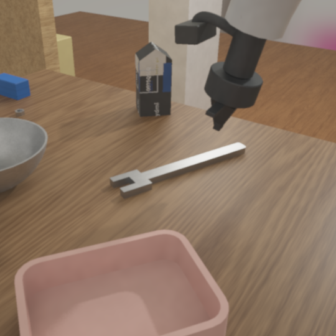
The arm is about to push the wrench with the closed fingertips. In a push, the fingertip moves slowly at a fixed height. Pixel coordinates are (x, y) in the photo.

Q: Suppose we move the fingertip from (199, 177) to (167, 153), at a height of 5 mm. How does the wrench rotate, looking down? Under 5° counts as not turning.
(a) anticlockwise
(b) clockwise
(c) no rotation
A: a
